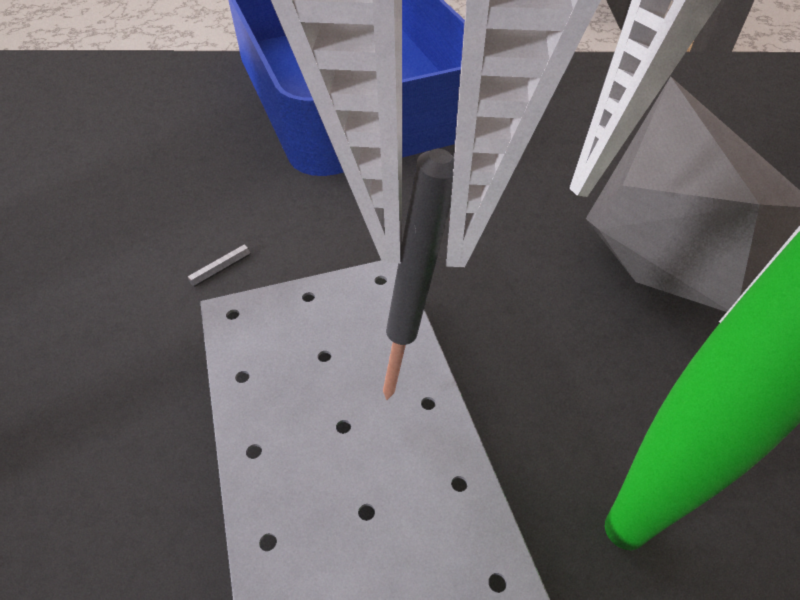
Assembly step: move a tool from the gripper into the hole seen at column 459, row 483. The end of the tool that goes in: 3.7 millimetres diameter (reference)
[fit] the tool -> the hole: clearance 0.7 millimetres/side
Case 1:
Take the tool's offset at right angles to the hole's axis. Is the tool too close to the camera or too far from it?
Too far

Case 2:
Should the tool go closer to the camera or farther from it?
Closer

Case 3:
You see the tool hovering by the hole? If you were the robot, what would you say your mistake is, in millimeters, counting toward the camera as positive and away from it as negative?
-22 mm

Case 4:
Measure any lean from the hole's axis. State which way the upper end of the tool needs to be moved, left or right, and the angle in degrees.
Left, 8 degrees

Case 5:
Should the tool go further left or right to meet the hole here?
right
